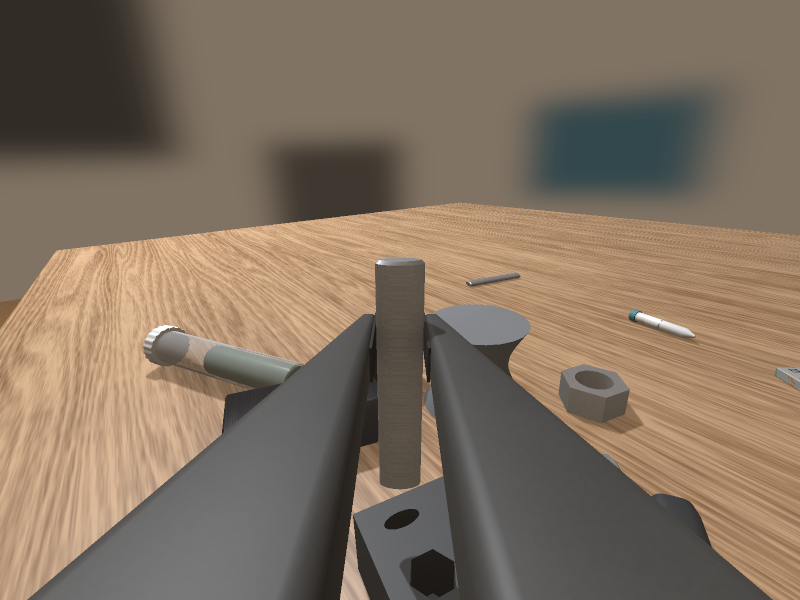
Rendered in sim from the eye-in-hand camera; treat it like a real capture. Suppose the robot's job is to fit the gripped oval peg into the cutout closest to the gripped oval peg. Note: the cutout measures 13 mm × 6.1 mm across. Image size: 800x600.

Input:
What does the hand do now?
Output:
Roll the gripped oval peg 26 degrees counterclockwise, as seen from its upper end. Shift the gripped oval peg 4.0 mm away from the camera. Then push it straight in.
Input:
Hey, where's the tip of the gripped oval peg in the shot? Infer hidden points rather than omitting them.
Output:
(400, 484)
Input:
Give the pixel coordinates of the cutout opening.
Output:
(402, 518)
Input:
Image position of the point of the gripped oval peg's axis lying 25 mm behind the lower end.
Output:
(400, 416)
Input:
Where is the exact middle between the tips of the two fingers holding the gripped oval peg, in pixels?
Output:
(400, 327)
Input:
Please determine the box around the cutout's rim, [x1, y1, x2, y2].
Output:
[384, 508, 419, 529]
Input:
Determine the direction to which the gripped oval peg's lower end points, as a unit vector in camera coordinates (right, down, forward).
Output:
[0.00, 0.94, 0.33]
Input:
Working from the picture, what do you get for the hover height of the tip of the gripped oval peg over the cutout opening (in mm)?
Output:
19.4
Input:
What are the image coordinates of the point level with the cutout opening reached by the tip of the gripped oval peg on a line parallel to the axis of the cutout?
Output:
(401, 529)
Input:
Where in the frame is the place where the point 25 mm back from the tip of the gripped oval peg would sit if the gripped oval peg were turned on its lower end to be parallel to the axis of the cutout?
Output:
(397, 417)
